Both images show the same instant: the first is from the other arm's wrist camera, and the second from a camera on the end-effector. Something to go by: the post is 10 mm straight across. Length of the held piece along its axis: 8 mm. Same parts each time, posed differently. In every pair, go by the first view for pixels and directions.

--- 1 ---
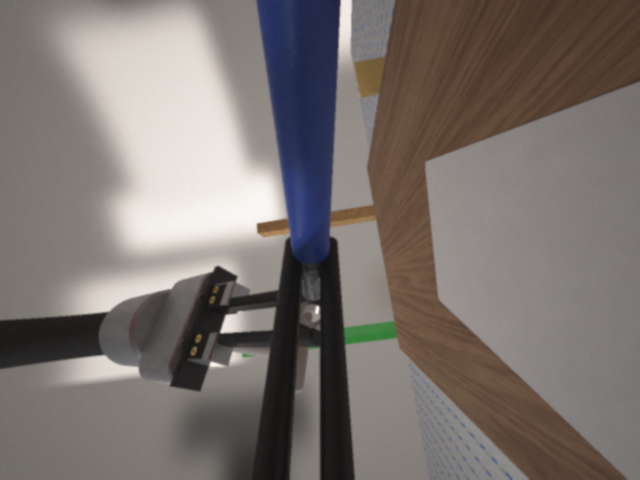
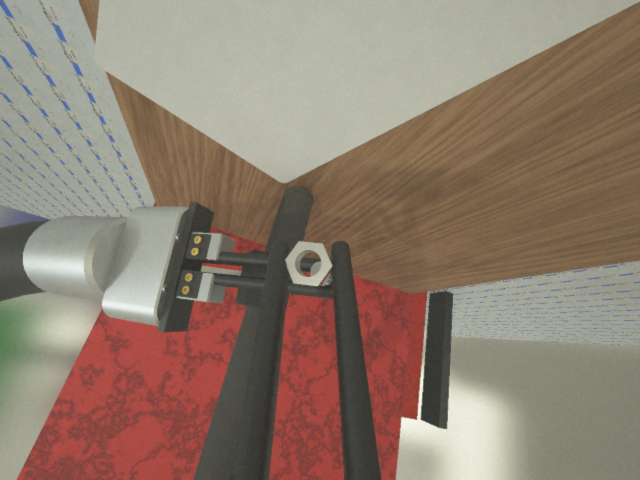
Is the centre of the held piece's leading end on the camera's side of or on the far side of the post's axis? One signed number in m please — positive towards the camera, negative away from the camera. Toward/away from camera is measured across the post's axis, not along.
0.002
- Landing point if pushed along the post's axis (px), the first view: (311, 295)

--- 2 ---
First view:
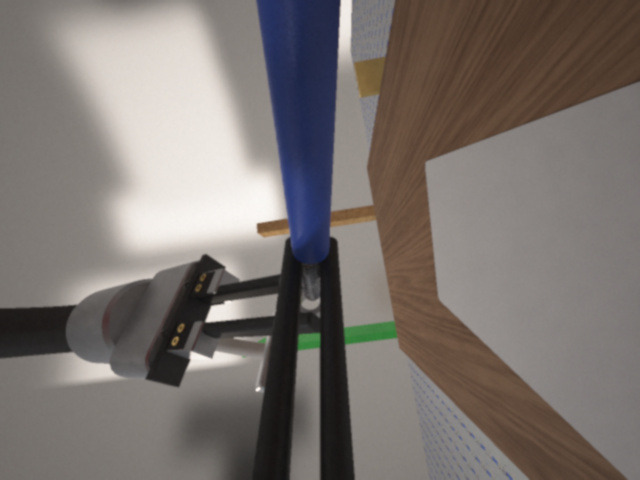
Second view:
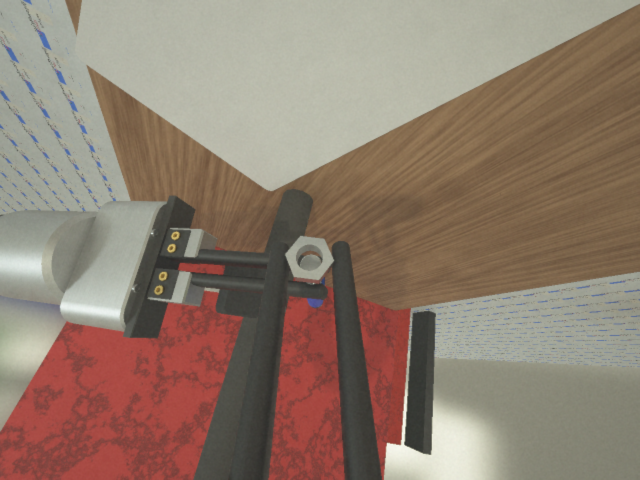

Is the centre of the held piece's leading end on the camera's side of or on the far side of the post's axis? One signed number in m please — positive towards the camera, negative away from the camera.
0.000
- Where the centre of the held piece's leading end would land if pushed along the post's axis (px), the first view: (309, 291)

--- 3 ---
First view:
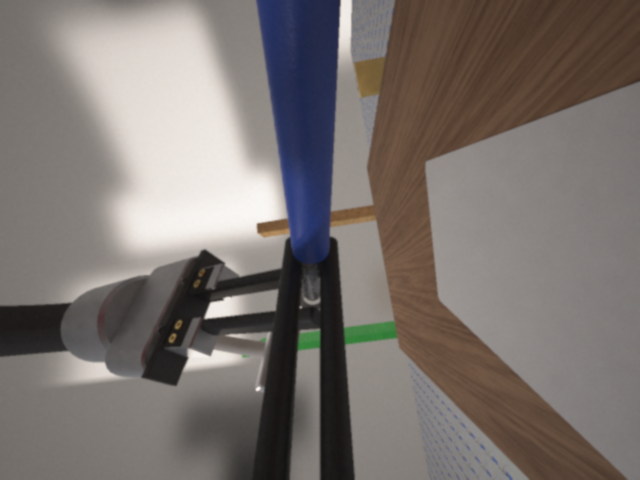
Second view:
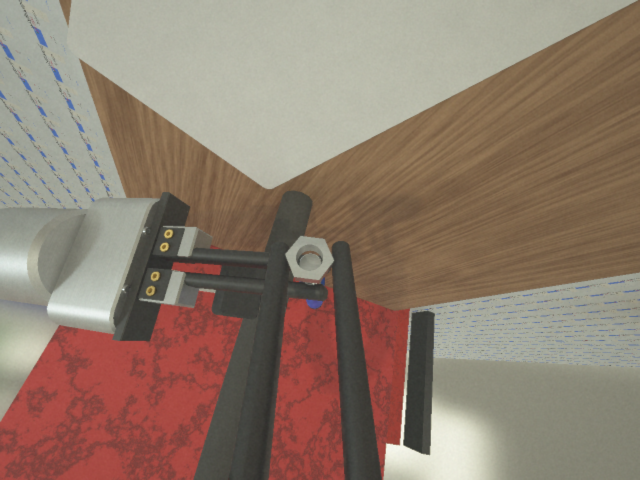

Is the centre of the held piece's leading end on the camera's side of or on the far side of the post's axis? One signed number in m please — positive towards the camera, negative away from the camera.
0.000
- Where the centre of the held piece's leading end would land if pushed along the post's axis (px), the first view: (312, 291)

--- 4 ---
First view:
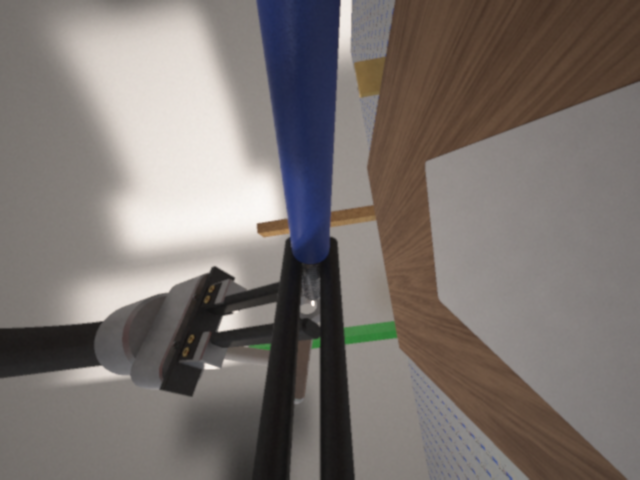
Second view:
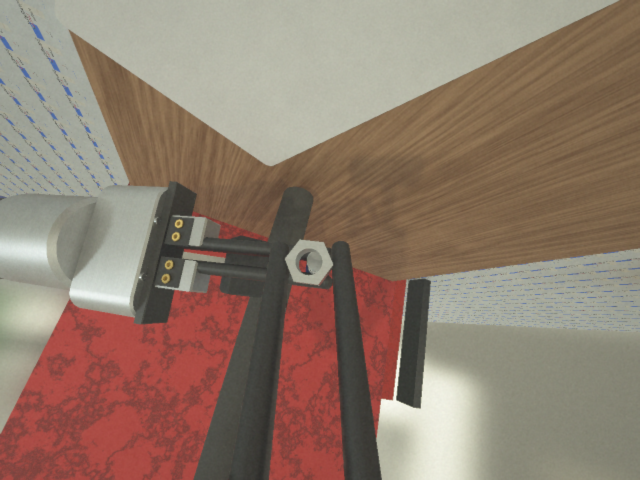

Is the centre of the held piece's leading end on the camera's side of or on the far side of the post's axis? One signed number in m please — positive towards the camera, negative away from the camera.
0.002
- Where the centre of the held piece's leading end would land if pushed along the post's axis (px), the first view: (306, 295)

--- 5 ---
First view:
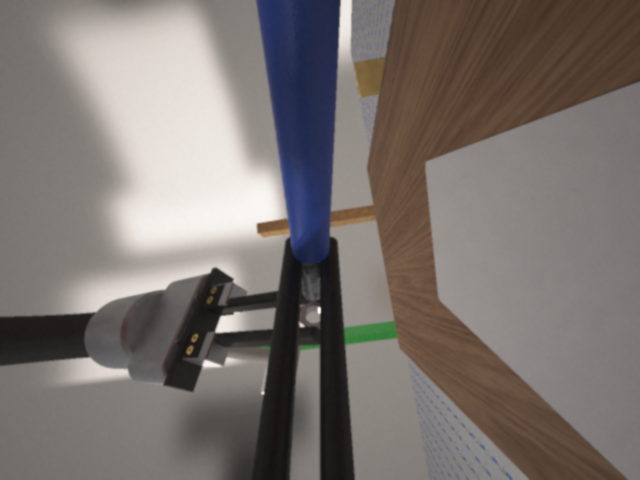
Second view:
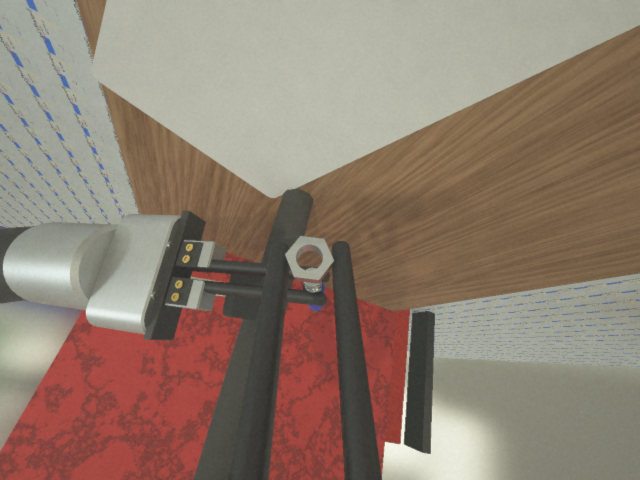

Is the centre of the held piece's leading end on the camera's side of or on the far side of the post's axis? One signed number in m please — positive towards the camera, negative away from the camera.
0.000
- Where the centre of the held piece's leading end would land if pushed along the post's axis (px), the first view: (312, 291)
